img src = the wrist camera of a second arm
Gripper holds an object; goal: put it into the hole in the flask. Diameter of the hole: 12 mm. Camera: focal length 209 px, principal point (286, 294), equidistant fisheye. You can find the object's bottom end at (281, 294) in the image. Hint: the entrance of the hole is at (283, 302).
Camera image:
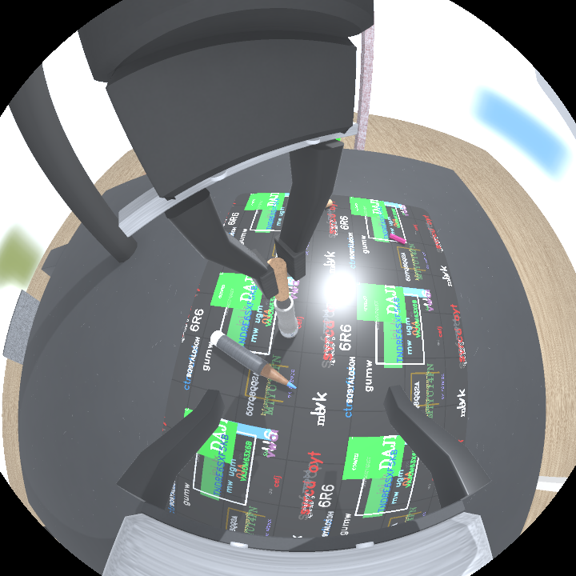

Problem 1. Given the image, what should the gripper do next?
It's lined up and straight, so guide it straight in.
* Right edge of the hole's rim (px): (290, 300)
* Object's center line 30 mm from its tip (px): (277, 271)
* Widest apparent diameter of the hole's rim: 15 px
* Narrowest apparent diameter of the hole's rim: 13 px
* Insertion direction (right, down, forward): [0.08, 0.47, 0.88]
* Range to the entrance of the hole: 16.6 cm
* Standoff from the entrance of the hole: 13.7 mm
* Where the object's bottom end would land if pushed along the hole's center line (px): (283, 302)
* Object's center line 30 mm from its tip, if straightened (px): (277, 271)
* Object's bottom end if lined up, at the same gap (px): (281, 294)
